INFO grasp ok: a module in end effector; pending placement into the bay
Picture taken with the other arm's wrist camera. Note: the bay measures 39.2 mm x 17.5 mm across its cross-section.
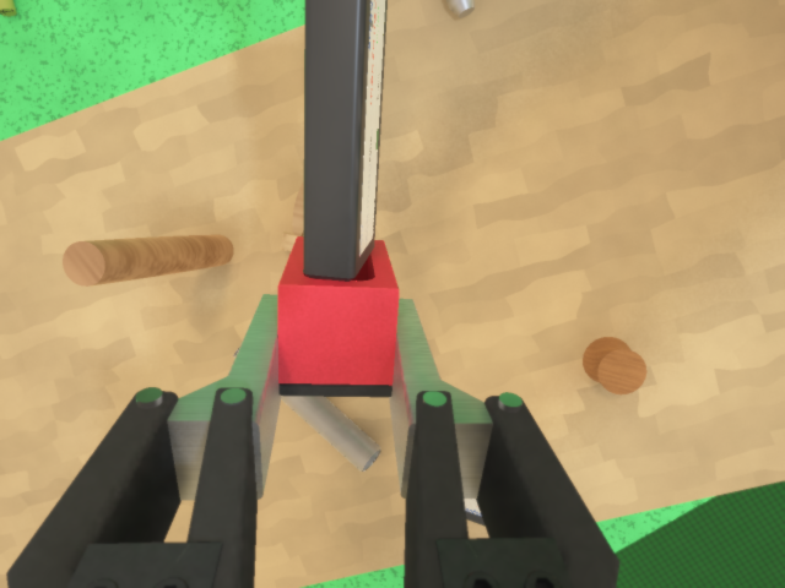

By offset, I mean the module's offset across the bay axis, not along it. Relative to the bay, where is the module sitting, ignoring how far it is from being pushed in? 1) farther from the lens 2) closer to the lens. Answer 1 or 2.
2
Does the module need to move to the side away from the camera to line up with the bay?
Yes
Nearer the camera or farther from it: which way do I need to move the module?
Farther from it.
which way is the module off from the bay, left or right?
right
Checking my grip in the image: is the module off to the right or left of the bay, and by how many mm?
Right, 0.6 mm
